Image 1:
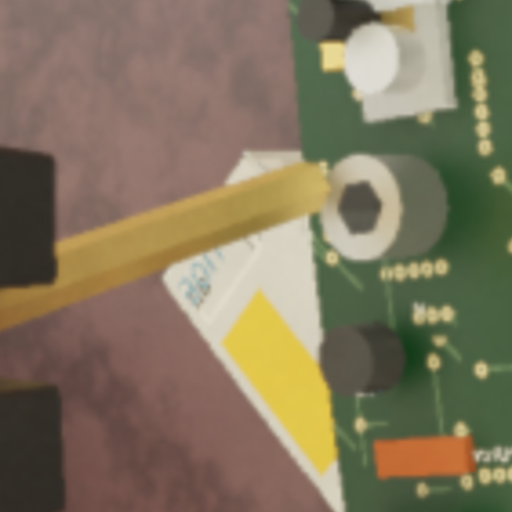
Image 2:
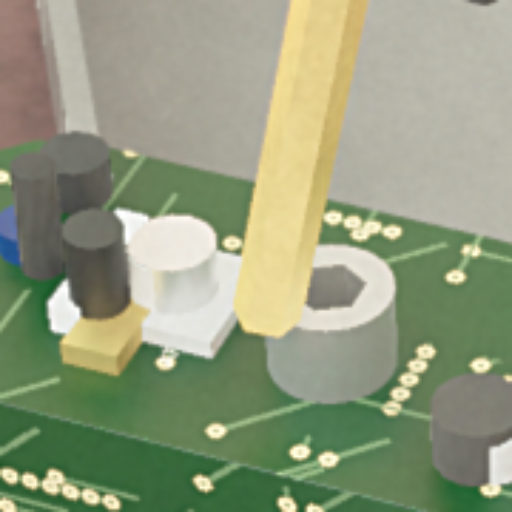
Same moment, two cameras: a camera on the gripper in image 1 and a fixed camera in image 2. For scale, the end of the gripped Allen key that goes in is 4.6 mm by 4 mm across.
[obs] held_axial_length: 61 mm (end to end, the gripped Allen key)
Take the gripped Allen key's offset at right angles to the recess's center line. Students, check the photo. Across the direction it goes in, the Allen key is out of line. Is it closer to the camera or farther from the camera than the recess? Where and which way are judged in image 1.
Farther
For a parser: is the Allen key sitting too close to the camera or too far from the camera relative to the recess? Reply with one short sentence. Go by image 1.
It is too far from the camera.
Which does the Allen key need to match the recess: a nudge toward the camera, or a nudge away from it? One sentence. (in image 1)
It needs a nudge toward the camera.
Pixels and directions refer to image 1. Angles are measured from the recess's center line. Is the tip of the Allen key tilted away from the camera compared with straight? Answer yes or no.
yes
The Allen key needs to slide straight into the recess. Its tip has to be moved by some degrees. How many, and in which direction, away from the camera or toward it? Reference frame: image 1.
1.5 degrees, toward the camera.
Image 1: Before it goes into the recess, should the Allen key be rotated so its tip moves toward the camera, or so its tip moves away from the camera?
It should be rotated so its tip moves toward the camera.
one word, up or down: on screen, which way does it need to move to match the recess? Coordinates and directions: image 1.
down
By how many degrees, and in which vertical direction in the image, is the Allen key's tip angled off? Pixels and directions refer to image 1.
11.6° up
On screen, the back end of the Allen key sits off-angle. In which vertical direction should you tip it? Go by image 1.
Up
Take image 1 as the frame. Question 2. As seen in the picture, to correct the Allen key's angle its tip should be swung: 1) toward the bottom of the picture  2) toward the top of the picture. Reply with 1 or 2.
1
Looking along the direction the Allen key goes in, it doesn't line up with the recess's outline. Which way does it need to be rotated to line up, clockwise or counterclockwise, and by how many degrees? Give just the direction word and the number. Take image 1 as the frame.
counterclockwise 14.4
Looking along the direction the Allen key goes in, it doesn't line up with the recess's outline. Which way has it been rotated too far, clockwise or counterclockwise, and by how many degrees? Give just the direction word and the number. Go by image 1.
clockwise 14.4
